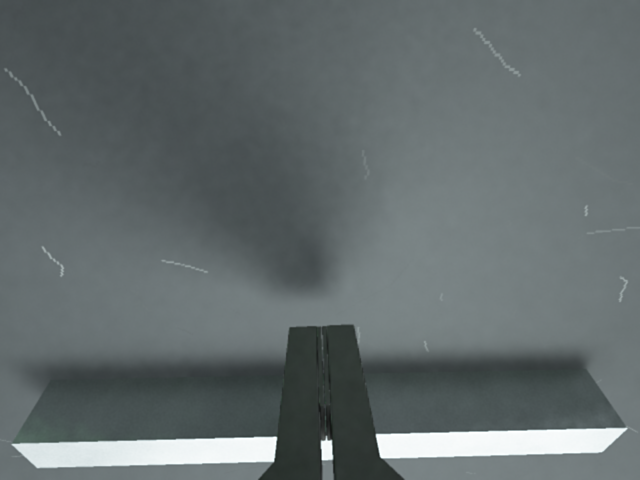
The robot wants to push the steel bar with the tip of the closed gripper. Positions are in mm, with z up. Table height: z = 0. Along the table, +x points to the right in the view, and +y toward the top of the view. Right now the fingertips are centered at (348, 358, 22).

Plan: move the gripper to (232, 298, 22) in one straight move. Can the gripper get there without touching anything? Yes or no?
No
